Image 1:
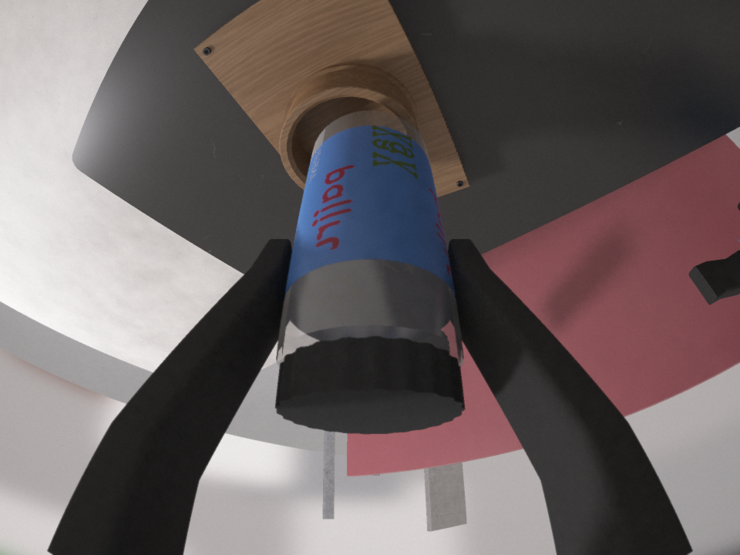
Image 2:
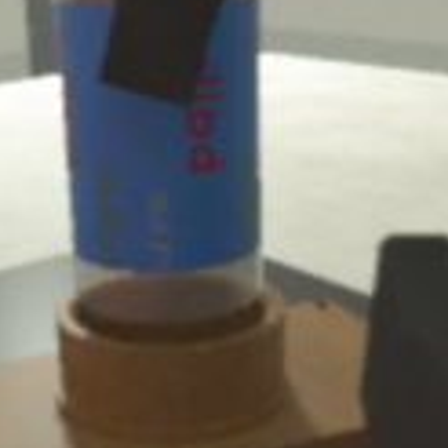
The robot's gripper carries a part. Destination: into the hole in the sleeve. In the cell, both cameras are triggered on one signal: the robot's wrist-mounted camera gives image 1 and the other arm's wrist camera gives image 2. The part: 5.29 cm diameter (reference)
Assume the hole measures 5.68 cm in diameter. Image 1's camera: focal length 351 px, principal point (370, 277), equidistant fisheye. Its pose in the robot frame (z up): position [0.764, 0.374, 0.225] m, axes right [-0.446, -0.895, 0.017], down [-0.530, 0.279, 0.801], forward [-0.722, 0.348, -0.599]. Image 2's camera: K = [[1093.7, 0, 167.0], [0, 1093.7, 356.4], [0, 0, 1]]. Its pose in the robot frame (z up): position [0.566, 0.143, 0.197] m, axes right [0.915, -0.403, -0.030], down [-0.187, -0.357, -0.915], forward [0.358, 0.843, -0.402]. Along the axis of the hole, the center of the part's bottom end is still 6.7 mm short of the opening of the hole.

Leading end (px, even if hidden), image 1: (369, 159)
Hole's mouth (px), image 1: (349, 151)
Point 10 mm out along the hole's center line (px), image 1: (349, 163)
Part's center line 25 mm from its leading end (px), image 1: (369, 193)
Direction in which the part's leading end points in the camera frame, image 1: [0.00, -0.81, 0.59]
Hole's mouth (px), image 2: (170, 304)
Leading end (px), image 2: (168, 294)
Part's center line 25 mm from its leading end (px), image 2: (165, 209)
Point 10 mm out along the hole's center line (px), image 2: (169, 272)
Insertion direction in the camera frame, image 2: [0.03, 0.92, 0.40]
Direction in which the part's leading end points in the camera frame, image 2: [0.04, 0.92, 0.39]
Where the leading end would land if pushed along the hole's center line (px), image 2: (169, 316)
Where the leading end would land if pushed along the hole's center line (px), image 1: (369, 151)
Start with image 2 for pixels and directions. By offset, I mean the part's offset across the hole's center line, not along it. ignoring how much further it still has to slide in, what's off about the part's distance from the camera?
it's too close
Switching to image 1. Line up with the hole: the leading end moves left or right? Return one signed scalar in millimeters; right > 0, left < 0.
-9.5
